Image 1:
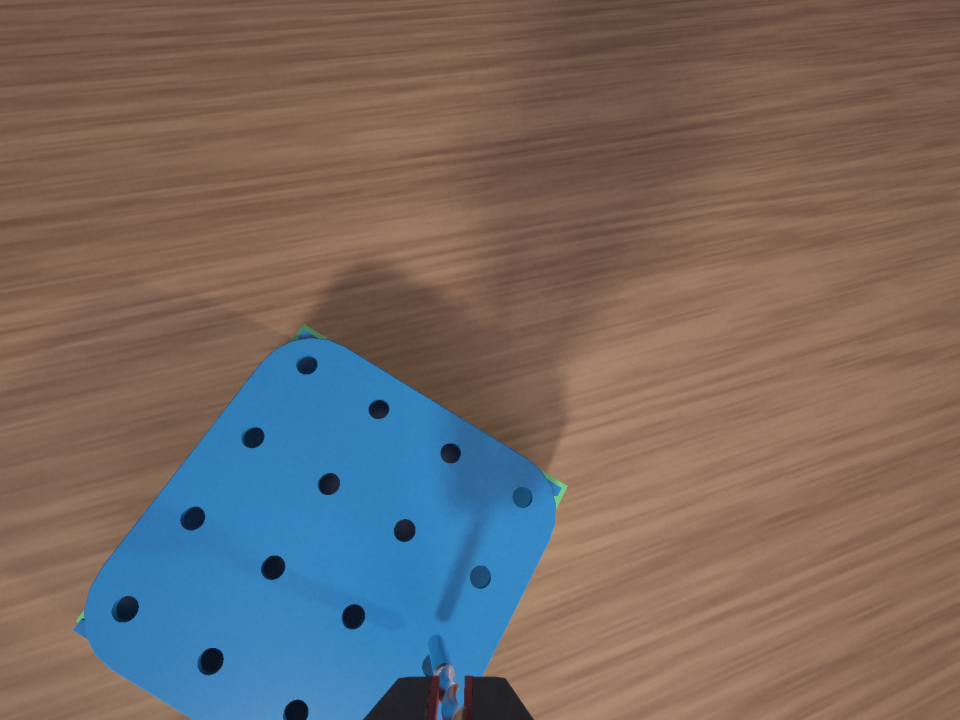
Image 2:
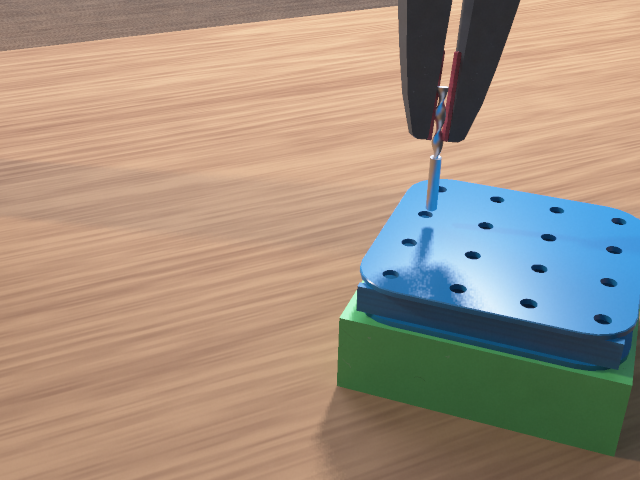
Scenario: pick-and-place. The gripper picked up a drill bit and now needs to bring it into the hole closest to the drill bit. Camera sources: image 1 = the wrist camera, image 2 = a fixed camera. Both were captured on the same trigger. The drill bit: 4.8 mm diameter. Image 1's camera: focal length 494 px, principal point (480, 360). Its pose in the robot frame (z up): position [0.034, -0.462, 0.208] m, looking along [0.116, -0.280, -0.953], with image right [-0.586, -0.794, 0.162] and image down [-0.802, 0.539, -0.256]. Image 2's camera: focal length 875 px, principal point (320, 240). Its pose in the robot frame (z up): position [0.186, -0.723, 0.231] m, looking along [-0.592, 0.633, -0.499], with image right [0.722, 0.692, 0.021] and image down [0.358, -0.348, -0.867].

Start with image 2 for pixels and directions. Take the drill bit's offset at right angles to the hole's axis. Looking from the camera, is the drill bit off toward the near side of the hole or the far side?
Near side
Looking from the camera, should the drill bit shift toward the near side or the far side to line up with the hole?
Far side
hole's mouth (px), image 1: (433, 665)
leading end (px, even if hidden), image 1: (436, 643)
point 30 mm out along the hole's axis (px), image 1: (443, 710)
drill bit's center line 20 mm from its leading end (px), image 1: (442, 668)
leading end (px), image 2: (431, 209)
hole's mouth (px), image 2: (425, 214)
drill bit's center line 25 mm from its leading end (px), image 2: (436, 155)
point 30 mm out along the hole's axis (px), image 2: (431, 151)
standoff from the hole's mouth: 0.64 cm
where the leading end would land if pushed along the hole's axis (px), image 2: (429, 222)
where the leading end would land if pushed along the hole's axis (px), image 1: (434, 637)
